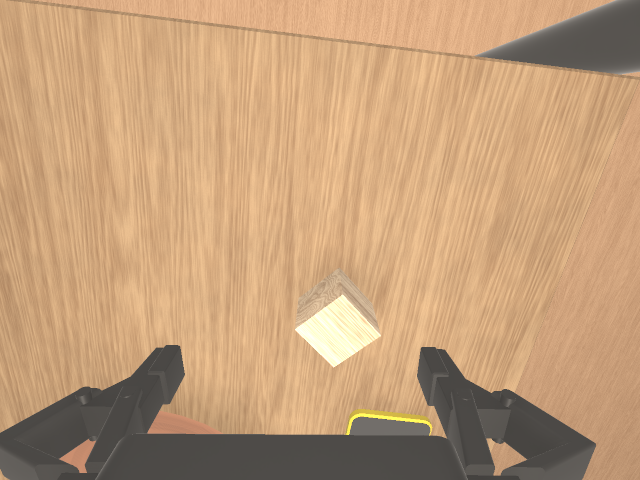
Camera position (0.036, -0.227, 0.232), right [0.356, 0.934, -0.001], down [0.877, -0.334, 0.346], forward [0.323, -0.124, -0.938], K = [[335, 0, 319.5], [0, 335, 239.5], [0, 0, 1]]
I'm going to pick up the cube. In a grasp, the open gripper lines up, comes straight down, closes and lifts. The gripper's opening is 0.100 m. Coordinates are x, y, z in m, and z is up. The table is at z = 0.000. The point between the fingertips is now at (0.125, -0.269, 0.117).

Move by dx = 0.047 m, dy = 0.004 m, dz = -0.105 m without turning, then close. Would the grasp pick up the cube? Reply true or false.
true

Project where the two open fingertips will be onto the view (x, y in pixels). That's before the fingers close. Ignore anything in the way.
(271, 311) and (402, 312)
